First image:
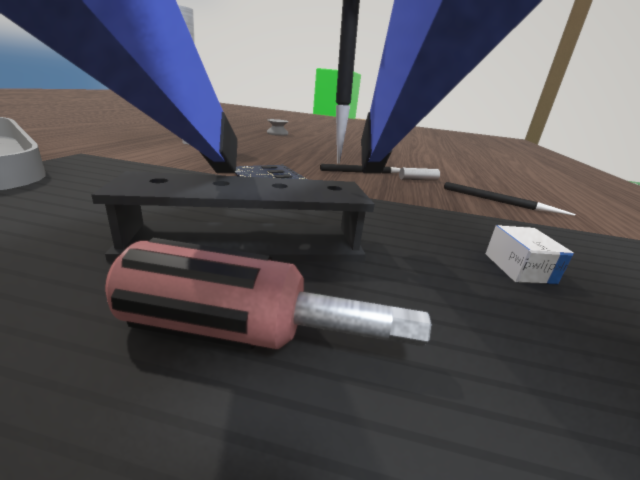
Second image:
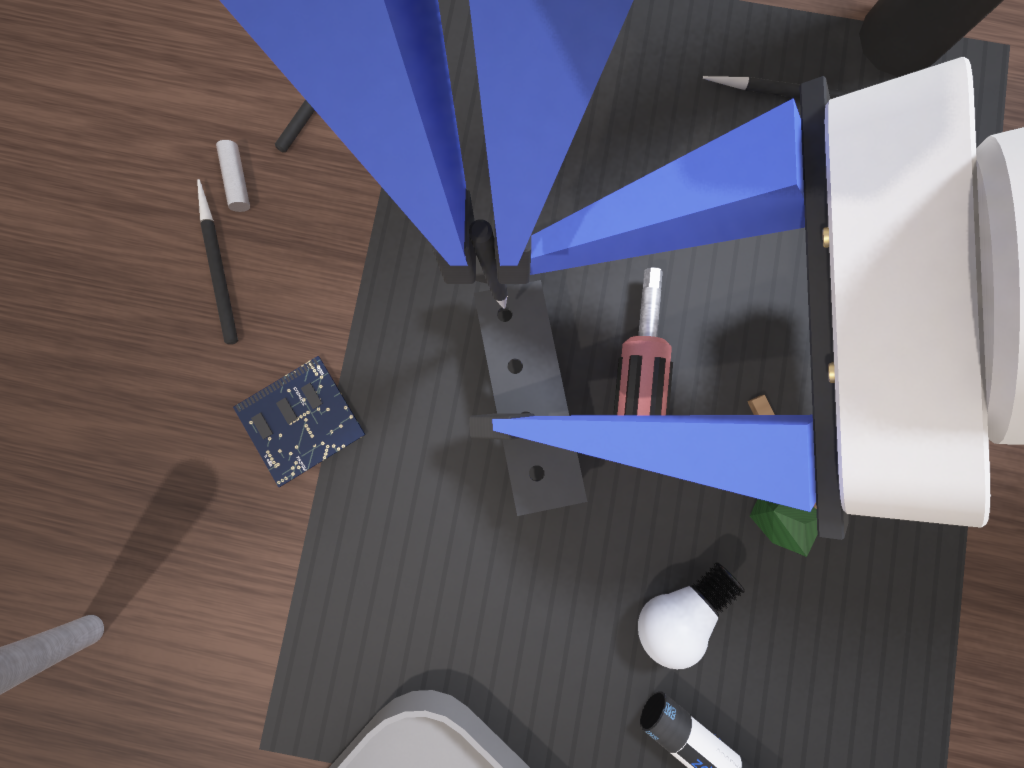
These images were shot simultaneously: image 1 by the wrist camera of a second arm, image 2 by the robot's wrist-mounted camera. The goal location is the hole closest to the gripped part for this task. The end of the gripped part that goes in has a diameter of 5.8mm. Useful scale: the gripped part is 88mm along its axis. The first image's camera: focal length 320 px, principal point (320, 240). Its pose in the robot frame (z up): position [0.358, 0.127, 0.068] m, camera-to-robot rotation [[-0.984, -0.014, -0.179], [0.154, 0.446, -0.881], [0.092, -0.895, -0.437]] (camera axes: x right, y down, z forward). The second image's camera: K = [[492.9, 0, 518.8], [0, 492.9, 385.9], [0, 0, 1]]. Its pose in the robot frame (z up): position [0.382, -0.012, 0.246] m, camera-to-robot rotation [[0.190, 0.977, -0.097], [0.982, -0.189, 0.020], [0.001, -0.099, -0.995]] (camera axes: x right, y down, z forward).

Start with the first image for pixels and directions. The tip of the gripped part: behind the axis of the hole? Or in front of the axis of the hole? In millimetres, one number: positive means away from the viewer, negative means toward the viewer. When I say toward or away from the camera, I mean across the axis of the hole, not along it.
0
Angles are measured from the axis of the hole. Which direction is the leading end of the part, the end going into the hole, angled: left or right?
right
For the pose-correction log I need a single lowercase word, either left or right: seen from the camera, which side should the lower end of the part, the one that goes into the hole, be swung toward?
left
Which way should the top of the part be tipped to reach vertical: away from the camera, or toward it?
toward
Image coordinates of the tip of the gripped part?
(338, 163)
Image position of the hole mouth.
(334, 188)
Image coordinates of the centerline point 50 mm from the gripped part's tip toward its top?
(349, 26)
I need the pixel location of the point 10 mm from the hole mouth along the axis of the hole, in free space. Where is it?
(337, 165)
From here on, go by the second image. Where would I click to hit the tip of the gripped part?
(504, 307)
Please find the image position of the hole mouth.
(504, 314)
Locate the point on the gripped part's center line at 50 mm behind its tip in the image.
(493, 273)
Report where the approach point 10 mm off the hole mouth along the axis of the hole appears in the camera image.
(504, 308)
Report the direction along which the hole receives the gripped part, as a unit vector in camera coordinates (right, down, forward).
[0.00, 0.10, 1.00]
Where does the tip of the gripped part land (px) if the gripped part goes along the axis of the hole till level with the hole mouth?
(505, 313)
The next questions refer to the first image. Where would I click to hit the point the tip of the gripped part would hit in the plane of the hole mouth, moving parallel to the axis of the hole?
(335, 188)
